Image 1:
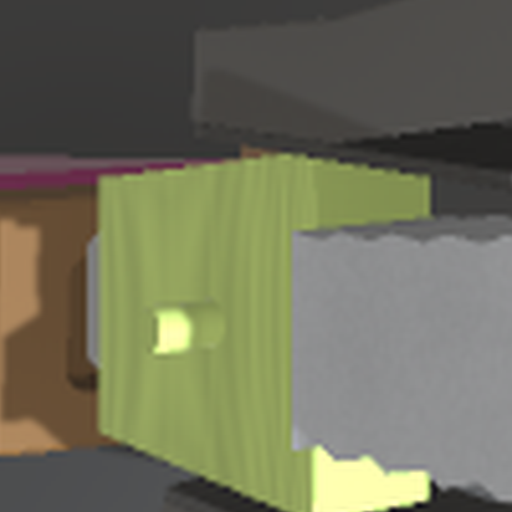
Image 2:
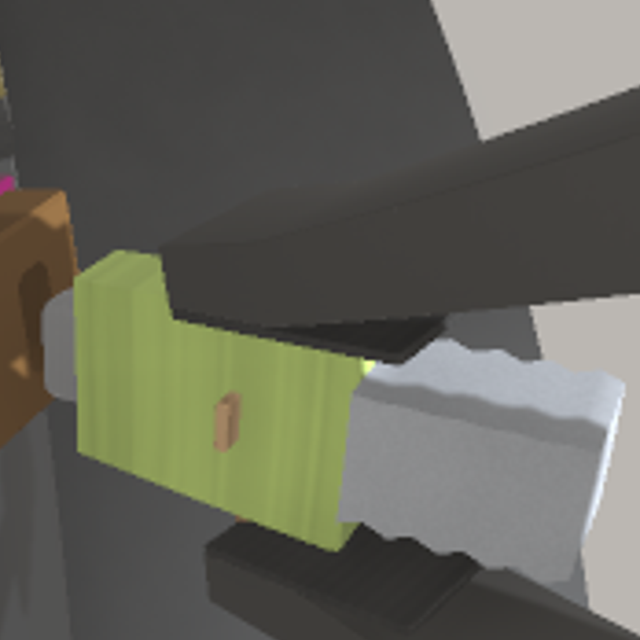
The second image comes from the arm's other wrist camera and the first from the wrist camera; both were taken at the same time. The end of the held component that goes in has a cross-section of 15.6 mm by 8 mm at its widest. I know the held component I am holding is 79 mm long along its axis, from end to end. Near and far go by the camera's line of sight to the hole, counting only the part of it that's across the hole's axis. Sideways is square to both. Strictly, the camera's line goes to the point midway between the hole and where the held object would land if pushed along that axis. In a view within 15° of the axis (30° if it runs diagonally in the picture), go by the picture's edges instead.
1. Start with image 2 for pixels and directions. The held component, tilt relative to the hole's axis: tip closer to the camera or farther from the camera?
Farther

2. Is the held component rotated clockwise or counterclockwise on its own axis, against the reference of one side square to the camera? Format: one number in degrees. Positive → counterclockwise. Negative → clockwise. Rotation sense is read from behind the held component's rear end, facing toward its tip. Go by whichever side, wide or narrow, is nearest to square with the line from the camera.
33

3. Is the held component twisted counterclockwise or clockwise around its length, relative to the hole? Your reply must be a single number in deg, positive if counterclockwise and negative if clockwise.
-1

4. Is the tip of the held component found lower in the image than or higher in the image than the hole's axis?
Lower

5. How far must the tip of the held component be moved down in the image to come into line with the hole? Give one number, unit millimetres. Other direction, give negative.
-3

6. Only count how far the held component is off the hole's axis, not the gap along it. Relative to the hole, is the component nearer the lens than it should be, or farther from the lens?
Farther

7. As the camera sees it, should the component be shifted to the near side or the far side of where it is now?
the near side
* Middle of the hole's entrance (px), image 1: (101, 322)
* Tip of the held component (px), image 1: (116, 298)
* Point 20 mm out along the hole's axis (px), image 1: (170, 362)
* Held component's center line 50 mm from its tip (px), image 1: (382, 331)
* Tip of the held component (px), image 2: (58, 341)
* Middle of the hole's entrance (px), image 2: (39, 317)
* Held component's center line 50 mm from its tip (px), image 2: (378, 426)
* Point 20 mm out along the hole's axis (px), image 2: (161, 326)
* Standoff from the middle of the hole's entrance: 3 mm
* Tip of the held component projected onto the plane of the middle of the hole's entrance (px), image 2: (41, 340)
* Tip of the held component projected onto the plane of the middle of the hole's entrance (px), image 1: (106, 293)

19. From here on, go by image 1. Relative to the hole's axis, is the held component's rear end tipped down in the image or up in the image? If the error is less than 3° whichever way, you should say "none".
Up

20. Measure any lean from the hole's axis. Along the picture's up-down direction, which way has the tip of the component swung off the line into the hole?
Downward
